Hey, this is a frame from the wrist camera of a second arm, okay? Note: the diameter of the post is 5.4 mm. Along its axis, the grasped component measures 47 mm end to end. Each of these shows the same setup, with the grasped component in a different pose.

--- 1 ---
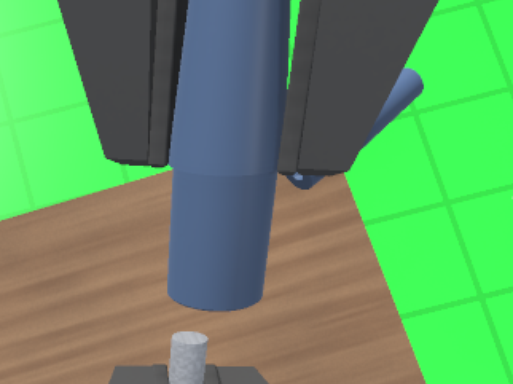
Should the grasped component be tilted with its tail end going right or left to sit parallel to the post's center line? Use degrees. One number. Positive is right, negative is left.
+1
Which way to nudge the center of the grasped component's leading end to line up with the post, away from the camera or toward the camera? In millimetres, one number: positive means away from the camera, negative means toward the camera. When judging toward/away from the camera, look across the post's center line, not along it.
+2
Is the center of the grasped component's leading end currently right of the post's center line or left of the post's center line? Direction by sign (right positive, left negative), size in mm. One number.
+3
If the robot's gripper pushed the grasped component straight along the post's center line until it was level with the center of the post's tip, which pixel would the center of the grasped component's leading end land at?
(208, 344)

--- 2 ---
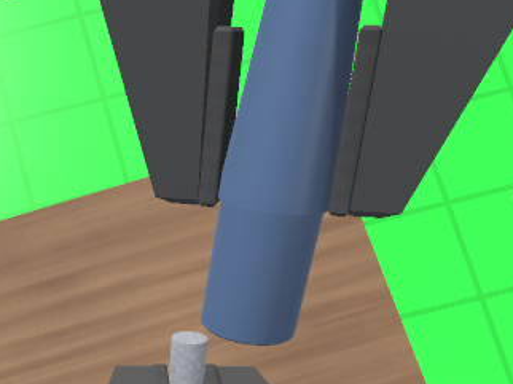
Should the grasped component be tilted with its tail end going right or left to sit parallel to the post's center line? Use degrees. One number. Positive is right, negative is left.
-4
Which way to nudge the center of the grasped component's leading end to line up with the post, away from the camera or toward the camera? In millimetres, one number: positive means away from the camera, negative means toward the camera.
+2
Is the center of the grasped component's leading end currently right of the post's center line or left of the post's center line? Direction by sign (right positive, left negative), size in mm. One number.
+8
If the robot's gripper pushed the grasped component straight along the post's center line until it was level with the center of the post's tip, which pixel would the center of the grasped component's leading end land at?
(244, 346)
